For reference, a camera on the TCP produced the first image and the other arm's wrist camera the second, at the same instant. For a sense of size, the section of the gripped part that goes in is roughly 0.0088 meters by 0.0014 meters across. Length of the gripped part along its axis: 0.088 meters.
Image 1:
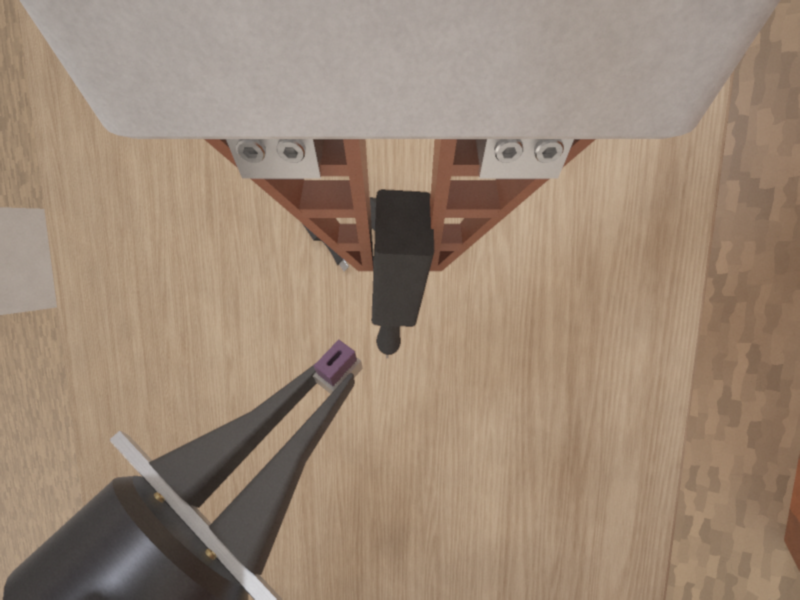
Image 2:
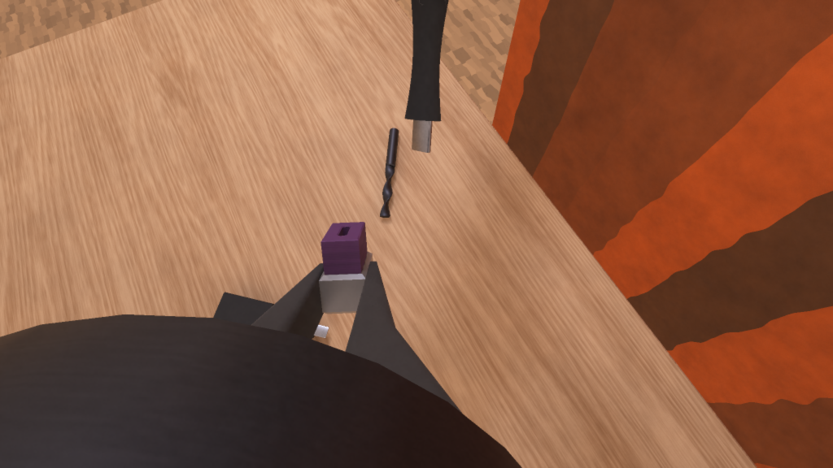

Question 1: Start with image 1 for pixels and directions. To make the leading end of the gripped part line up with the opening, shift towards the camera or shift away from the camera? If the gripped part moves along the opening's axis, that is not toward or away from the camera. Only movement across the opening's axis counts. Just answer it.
away
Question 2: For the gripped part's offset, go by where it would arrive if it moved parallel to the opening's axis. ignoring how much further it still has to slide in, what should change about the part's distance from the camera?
make it farther
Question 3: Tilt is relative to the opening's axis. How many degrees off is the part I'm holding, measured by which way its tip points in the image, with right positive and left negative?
-4°
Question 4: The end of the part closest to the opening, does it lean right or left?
It leans left.
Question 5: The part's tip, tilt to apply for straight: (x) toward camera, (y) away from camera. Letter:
x
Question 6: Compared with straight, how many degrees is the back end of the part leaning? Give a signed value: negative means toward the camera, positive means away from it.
-4°
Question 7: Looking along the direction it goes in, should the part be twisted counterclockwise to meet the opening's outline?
No.
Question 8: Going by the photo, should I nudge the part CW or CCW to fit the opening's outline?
Nudge it 38° CW.
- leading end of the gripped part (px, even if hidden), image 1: [387, 349]
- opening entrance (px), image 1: [334, 357]
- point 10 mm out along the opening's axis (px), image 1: [331, 349]
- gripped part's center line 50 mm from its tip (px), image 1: [394, 292]
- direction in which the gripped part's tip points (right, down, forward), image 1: [-0.08, 0.49, 0.87]
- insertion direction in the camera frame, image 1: [0.00, 0.54, 0.84]
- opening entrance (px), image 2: [344, 230]
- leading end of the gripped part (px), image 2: [420, 151]
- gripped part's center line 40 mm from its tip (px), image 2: [428, 16]
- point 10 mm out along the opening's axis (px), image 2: [341, 199]
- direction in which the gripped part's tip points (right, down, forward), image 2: [-0.05, 0.96, 0.29]
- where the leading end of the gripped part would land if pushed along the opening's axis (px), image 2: [423, 217]
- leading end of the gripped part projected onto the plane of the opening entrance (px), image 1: [388, 370]
